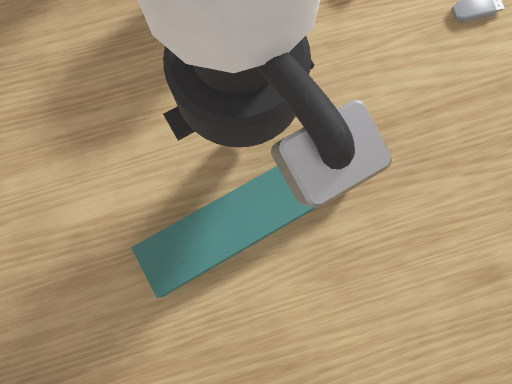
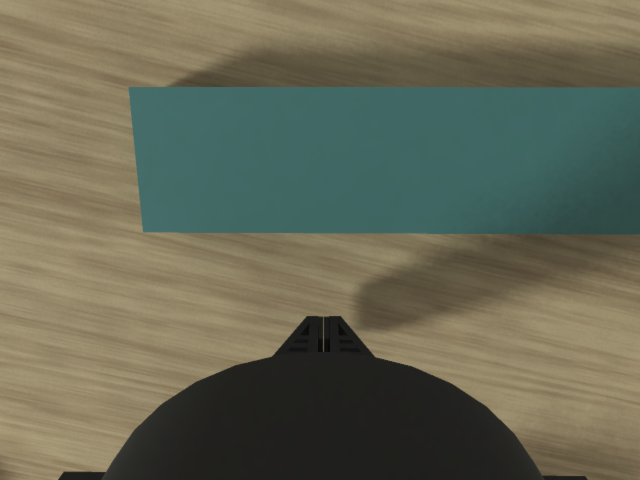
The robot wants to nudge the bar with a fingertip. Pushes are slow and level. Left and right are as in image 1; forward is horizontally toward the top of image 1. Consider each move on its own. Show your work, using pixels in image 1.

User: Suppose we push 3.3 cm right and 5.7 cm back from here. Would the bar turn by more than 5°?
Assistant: Center of mass: [246, 216]
Path: [243, 131] to [283, 199]
Looking along the push, its line passes 3.2 cm left of the center of mass.
Pushing on the left turns it clockwise.
Answer: Yes.

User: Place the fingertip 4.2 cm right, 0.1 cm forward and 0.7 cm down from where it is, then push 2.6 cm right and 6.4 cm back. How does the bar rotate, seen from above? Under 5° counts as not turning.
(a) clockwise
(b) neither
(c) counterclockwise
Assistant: Center of mass: [246, 216]
Path: [293, 133] to [327, 208]
Looking along the push, its line passes 6.3 cm left of the center of mass.
Pushing on the left turns it clockwise.
Answer: a

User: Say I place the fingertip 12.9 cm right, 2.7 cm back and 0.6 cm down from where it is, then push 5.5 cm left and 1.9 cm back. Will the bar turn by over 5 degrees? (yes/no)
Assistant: Center of mass: [246, 216]
Path: [398, 165] to [333, 187]
The line of the push goes through the center of mass.
That leaves almost no lever to turn it.
Answer: no

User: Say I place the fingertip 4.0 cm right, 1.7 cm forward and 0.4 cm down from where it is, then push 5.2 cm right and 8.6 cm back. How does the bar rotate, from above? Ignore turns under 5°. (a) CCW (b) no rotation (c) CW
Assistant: Center of mass: [246, 216]
Path: [290, 114] to [356, 215]
Looking along the push, its line passes 7.6 cm left of the center of mass.
Pushing on the left turns it clockwise.
Answer: c

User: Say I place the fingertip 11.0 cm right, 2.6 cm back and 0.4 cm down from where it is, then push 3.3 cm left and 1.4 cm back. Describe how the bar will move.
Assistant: Center of mass: [246, 216]
Path: [376, 163] to [337, 179]
The line of the push goes through the center of mass.
That leaves almost no lever to turn it.
Answer: It slides along with almost no turn.
